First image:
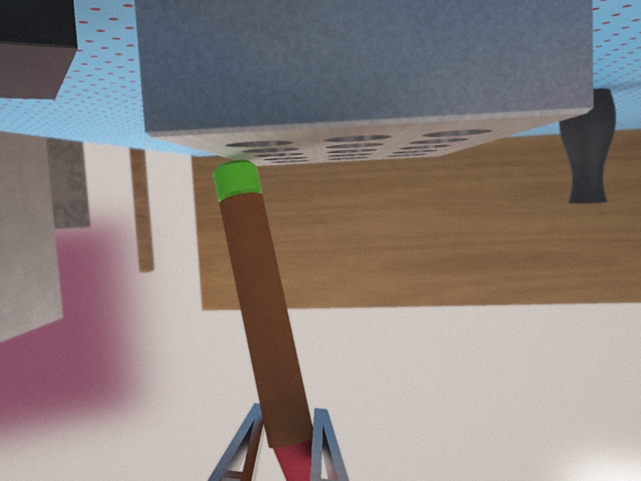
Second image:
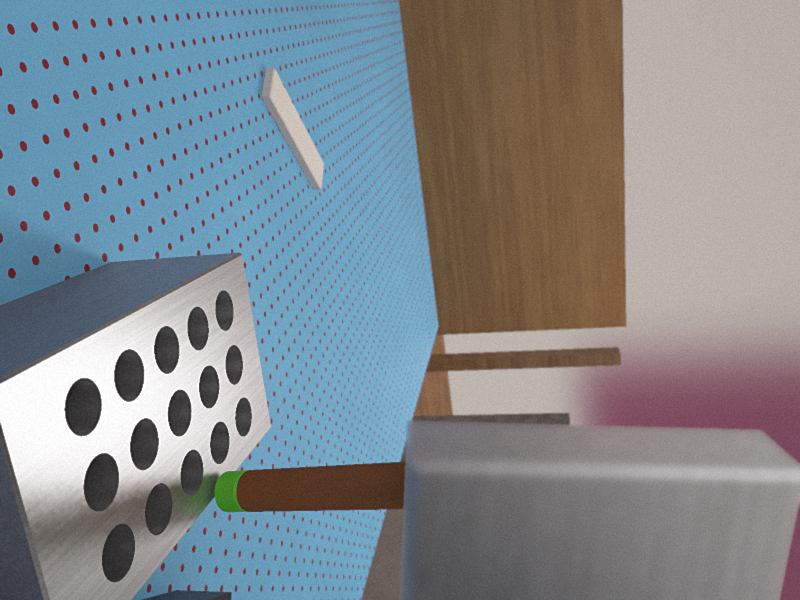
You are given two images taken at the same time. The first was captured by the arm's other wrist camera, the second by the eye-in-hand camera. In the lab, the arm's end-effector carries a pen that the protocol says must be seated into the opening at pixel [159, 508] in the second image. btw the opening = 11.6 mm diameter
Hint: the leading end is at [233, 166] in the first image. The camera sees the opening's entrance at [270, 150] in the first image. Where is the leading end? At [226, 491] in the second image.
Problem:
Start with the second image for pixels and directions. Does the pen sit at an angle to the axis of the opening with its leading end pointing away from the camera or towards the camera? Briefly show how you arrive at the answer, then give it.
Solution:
If it were straight, the pen would be seen about 64° from end-on
It's seen about 47° from end-on
Its back end leans 64 - 47 = 17° towards the camera, so its leading end points away from the camera
Final answer: away
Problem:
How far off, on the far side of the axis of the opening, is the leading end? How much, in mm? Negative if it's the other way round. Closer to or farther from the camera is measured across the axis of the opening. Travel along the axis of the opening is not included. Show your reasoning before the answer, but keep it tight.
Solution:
The second image: leading end at [226, 491], opening at [159, 508]
The first image: leading end at [233, 166], opening at [270, 150]
Let g be the gap along the axis, d the offset away from the second image's camera, and s the offset downward in the second image
s ≈ -4.2 mm
In the second image it looks 16.9 mm out along the axis: 0.86 g + 0.51 d + 0.01 s = 16.9
In the first image it looks 3.5 mm out along the axis: 1.0 g + 0.06 d - 0.03 s = 3.5
Solving: g = 1.5 mm, d = 30.6 mm
Final answer: 30.6
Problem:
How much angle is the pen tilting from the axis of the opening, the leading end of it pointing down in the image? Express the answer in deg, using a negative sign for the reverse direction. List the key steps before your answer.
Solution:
Leading end at [226, 491]
50 mm back along its center line: [381, 486]
If it were straight, that would be at [404, 492]
The difference has a component of 5.0 px up in the image
At about 4.15 px/mm, that's 5.0 / 4.15 = 1.2 mm
Its back end leans asin(1.2 / 50) = 1° that way, so its leading end points down in the image
Final answer: 1
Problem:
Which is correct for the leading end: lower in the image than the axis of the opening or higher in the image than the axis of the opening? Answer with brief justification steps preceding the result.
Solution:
Leading end at [226, 491], opening at [159, 508]
Gap along the axis ≈ 1.5 mm
Pushed straight in, it lands at [221, 491]
Its miss has a component of 17.5 px up in the image
Scale that way ≈ 4.13 px/mm
Offset = 17.5 / 4.13 = 4.2 mm
Final answer: higher
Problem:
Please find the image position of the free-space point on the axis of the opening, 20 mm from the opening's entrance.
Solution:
[239, 509]
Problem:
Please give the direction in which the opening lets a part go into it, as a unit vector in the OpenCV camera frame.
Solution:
[-0.98, 0.05, 0.21]
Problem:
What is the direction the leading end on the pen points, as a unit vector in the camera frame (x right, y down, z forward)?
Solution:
[-0.86, 0.16, 0.48]
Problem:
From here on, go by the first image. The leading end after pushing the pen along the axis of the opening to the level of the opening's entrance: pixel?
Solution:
[233, 160]
